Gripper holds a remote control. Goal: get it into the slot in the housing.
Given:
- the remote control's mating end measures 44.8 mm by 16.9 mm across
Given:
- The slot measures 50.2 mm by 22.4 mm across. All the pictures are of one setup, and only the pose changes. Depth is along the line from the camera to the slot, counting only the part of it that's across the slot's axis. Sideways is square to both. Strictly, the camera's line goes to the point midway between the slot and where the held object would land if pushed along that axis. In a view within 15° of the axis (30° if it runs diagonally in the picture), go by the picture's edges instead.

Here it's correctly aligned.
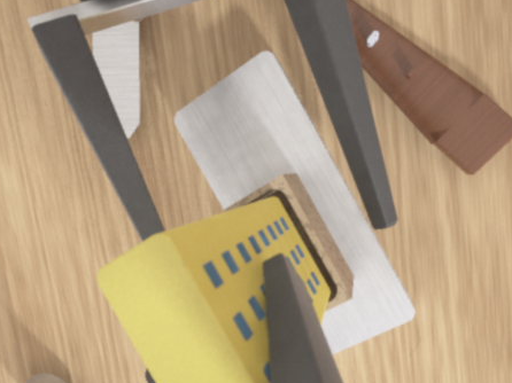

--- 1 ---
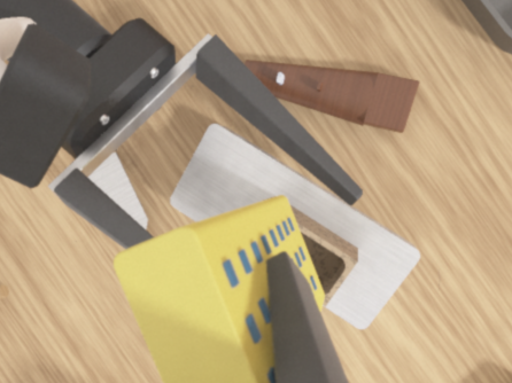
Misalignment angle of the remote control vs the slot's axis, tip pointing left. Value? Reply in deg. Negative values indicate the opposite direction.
0.4
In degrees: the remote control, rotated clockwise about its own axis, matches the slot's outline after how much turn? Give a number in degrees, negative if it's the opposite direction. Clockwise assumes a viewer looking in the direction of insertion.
-36.1
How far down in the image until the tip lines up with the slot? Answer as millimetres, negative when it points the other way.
8.7
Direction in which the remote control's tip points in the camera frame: [0.26, -0.20, 0.95]

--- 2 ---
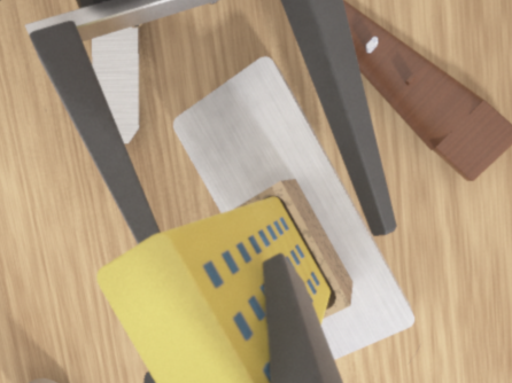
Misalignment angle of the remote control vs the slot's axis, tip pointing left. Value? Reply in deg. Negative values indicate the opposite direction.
0.2
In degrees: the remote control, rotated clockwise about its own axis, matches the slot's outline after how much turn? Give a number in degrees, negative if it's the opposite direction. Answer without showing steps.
0.0
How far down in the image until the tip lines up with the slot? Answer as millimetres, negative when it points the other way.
2.4
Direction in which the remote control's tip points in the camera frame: [0.27, -0.20, 0.94]

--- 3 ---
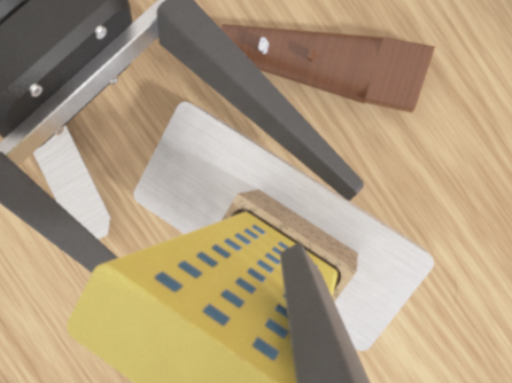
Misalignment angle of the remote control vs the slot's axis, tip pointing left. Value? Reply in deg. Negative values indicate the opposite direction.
0.1
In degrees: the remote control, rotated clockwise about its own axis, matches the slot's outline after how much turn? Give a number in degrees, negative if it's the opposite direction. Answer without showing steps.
0.0
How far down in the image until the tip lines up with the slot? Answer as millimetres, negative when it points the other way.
1.2
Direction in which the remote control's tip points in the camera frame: [0.27, -0.20, 0.94]

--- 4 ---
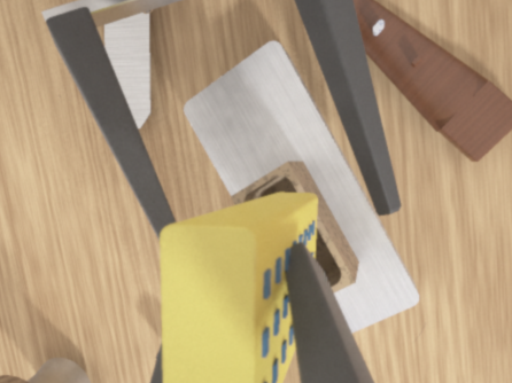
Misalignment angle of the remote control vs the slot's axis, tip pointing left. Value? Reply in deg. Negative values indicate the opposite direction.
1.5
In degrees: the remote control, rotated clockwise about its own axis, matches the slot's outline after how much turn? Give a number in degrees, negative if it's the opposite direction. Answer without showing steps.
-31.4
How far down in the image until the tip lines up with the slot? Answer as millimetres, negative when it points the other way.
-3.0
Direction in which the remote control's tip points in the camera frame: [0.27, -0.20, 0.94]

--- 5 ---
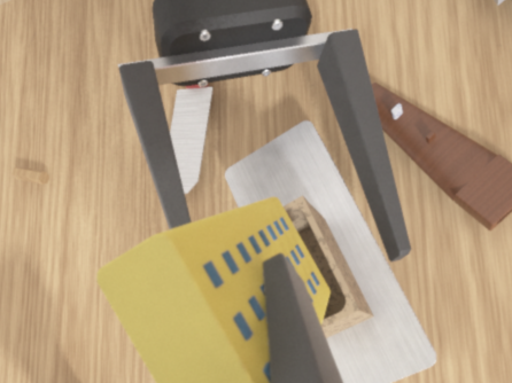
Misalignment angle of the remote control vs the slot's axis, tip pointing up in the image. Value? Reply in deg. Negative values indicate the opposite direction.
13.2
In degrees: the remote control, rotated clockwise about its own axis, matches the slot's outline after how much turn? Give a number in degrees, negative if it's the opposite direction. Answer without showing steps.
0.0
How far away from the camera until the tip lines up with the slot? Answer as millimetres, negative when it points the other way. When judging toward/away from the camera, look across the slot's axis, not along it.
-1.3
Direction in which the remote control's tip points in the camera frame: [0.27, -0.20, 0.94]

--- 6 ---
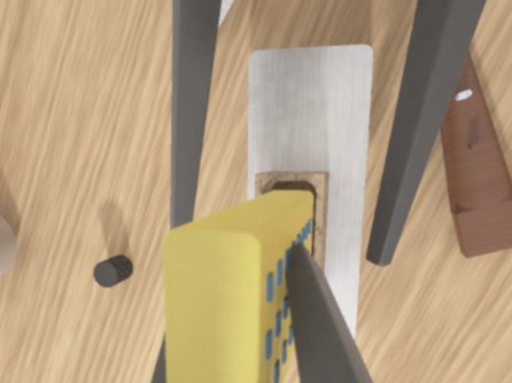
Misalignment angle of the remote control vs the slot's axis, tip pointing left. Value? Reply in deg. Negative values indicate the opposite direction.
0.0
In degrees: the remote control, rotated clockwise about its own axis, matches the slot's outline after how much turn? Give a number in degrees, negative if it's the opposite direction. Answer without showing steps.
0.0
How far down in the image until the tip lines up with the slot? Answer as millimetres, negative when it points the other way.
-0.5
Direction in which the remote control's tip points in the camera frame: [0.25, -0.22, 0.94]

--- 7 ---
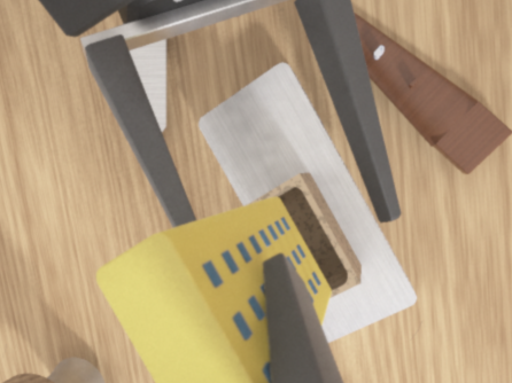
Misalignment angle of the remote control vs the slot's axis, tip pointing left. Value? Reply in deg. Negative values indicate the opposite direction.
-0.2
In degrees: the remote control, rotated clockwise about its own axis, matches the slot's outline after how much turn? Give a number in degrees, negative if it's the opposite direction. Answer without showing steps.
0.0
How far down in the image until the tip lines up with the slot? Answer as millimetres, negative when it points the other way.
0.0
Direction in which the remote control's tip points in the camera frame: [0.27, -0.20, 0.94]
